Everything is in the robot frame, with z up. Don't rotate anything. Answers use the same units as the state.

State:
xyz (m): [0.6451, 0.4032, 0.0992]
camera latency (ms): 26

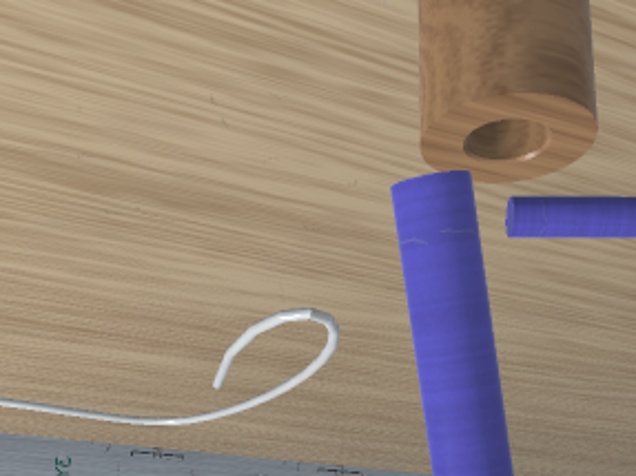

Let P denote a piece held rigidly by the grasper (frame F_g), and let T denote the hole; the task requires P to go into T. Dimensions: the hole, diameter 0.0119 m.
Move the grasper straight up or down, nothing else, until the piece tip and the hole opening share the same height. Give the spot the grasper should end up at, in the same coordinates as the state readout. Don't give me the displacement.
[0.6451, 0.4032, 0.0916]
